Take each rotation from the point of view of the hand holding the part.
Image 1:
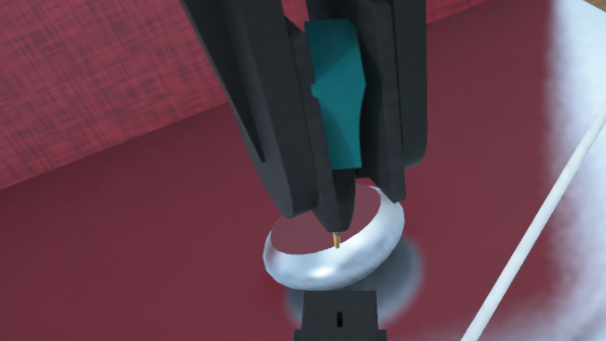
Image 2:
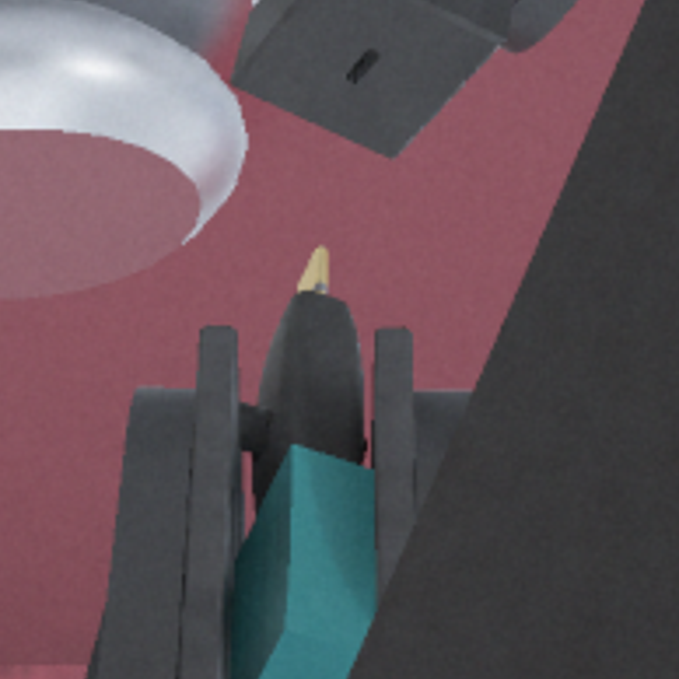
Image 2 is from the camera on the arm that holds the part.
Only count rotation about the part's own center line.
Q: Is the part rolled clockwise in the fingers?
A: yes
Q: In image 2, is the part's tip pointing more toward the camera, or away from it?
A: away
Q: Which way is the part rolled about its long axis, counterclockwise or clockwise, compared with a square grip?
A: clockwise
